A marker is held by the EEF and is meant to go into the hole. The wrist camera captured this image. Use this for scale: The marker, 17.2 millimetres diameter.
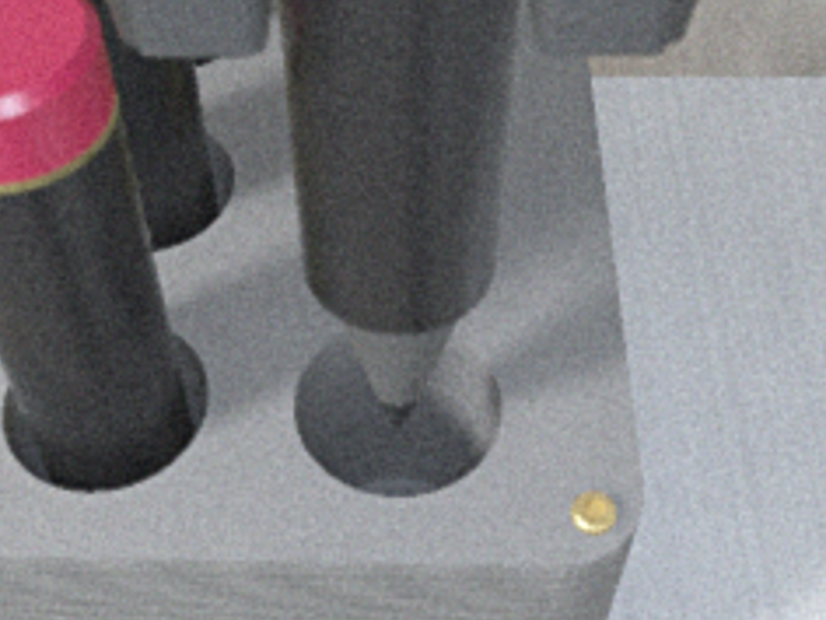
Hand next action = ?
Move the marker 3.2 mm further from the camera. Then guide it straight in.
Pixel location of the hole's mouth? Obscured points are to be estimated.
(397, 403)
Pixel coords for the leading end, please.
(398, 419)
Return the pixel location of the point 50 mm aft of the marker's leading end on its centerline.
(400, 63)
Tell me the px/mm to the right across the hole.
9.3
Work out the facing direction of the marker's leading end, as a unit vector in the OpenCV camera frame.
[0.03, 0.63, 0.78]
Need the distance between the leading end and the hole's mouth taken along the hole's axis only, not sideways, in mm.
2.0 mm
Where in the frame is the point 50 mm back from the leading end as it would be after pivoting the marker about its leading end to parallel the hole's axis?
(400, 63)
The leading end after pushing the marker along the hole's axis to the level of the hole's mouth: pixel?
(398, 429)
